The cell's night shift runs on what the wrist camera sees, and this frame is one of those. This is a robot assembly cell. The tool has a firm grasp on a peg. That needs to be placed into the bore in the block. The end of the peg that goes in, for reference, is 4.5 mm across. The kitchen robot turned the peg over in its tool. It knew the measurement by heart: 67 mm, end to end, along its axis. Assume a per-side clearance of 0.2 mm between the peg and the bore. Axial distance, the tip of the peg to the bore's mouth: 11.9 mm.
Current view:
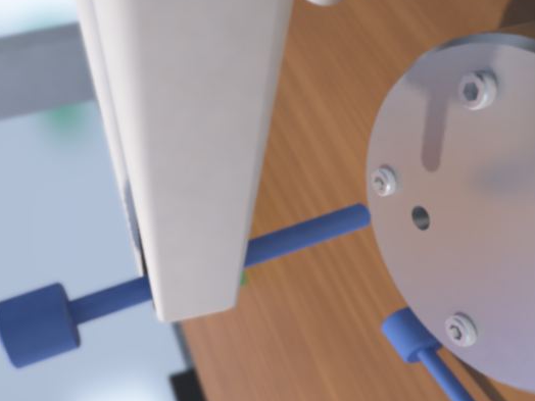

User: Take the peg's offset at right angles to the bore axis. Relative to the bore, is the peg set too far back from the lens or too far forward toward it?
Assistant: Too far forward toward the lens, 2.8 mm.

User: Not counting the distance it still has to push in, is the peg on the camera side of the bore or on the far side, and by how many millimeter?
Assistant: On the camera side, 2.8 mm.
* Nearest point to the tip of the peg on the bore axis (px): (363, 233)

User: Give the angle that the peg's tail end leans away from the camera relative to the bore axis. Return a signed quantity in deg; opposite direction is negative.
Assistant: +3.7

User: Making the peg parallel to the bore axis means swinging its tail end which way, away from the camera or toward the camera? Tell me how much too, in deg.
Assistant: 3.7° toward
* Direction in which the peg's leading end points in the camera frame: [0.95, -0.31, 0.08]

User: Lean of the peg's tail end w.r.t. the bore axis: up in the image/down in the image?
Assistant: Down

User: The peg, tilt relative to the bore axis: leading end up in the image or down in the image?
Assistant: Up
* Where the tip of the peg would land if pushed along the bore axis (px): (424, 197)
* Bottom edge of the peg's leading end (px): (369, 221)
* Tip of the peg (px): (365, 213)
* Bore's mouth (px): (420, 218)
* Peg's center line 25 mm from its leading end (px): (236, 257)
